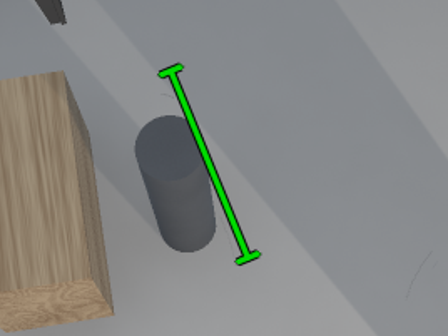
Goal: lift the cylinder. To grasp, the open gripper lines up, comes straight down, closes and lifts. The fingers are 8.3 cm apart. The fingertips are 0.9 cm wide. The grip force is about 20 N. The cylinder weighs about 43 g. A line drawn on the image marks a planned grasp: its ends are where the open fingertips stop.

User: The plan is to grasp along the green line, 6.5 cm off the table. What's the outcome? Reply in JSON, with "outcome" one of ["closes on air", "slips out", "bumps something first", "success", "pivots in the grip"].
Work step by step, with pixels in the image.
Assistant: Open fingertips: [170, 70] and [247, 257]
Way in: clear.
The fingers overlap it by 2.9 cm from their tips.
They meet a corner or a slope.
That's too steep for friction to hold.
Answer: {"outcome": "slips out"}
